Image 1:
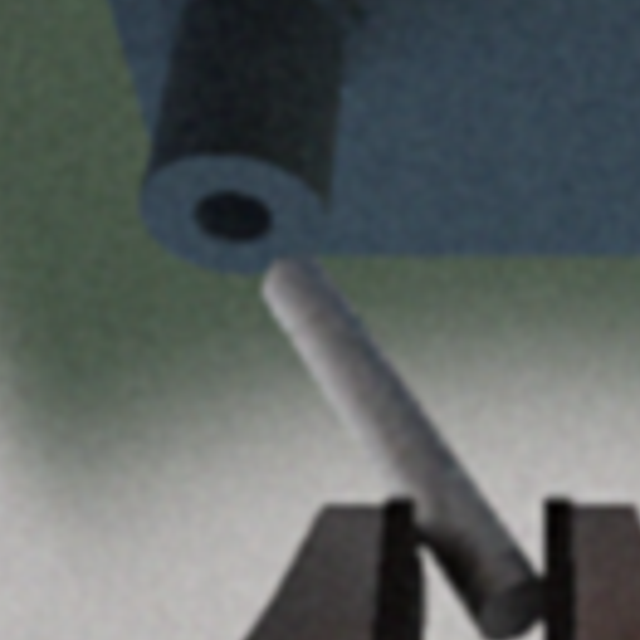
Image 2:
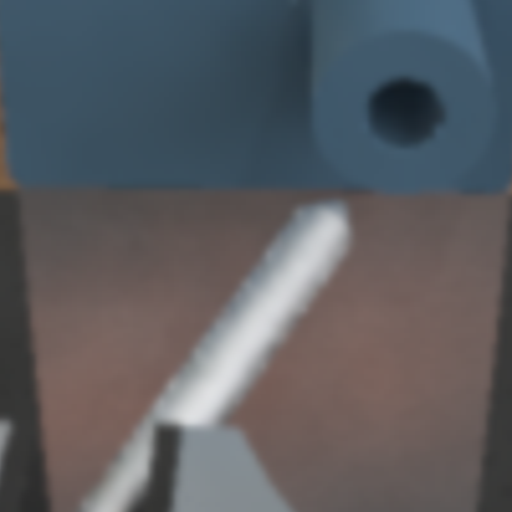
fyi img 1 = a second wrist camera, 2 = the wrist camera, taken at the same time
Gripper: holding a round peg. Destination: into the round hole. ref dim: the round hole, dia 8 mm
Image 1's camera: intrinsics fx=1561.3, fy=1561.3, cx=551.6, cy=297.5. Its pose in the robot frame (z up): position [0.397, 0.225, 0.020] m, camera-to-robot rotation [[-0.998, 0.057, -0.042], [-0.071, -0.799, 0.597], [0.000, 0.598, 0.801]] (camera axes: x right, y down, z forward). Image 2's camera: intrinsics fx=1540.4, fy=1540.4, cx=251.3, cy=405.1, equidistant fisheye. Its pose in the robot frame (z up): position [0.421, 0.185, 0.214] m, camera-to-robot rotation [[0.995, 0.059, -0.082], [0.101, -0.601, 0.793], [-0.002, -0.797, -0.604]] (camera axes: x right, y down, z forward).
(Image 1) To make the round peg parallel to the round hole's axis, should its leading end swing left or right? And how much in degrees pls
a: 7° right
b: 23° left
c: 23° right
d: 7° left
c
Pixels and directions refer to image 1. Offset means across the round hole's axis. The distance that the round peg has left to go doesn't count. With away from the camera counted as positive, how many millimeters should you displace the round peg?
7 mm
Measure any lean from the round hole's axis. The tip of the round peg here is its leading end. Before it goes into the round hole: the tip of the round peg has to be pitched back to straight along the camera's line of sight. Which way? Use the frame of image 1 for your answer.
Toward the lens
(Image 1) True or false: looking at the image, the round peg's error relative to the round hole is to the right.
True
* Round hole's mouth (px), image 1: (233, 218)
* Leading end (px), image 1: (282, 263)
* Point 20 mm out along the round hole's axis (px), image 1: (208, 381)
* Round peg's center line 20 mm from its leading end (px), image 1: (360, 381)
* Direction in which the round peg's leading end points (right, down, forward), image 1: [-0.46, -0.53, 0.71]
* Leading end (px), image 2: (339, 206)
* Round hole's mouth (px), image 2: (404, 115)
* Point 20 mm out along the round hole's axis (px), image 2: (415, 210)
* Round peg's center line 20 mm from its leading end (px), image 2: (240, 344)
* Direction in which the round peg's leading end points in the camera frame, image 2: [0.49, -0.71, 0.51]
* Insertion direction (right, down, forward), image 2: [0.03, -0.60, 0.80]
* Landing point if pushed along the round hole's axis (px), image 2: (338, 158)
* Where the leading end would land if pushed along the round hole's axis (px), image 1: (292, 184)
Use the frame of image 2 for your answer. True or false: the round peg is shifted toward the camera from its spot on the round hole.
False
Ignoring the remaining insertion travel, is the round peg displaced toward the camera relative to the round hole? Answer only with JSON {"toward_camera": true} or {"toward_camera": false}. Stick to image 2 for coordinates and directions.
{"toward_camera": false}
